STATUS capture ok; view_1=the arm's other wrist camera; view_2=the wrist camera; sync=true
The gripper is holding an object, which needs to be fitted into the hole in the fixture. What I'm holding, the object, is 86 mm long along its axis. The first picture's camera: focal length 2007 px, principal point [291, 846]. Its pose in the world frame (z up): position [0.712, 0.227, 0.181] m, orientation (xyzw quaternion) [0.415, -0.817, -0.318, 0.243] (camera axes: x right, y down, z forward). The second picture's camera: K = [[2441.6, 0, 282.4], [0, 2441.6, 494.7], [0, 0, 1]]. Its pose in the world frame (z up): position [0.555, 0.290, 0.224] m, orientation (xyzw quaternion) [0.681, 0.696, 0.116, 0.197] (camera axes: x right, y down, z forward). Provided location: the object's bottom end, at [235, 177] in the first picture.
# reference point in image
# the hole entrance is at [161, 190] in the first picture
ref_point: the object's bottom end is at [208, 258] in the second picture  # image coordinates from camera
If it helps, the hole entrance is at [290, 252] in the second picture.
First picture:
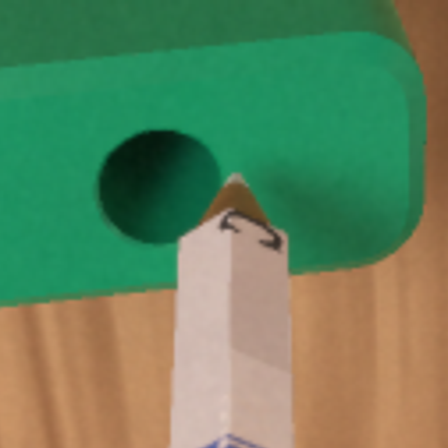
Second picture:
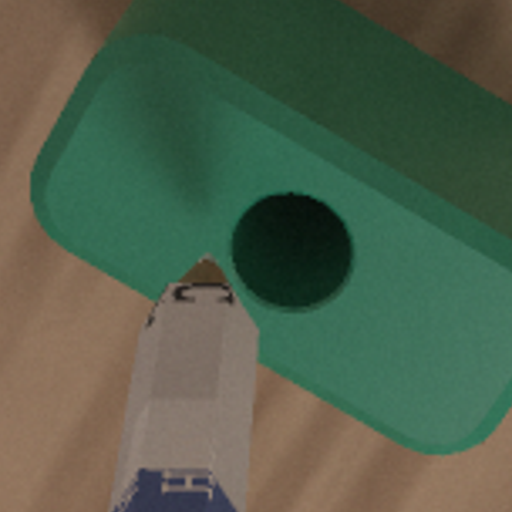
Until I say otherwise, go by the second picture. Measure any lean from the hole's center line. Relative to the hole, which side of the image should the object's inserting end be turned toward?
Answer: Right

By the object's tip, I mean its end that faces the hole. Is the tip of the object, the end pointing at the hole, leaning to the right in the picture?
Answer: No

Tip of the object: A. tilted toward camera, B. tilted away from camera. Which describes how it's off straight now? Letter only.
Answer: A

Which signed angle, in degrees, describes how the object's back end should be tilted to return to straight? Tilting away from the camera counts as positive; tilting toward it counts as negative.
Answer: -2°

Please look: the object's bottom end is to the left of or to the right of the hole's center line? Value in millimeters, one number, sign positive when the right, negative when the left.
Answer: -7
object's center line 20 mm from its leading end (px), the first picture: [234, 298]
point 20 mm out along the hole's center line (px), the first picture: [182, 310]
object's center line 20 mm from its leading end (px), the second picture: [195, 358]
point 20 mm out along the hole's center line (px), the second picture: [263, 333]
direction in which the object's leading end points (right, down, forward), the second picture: [0.02, -0.50, 0.87]
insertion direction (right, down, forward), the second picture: [0.12, -0.43, 0.90]
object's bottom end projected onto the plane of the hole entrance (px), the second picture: [215, 241]
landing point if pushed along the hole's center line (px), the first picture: [230, 153]
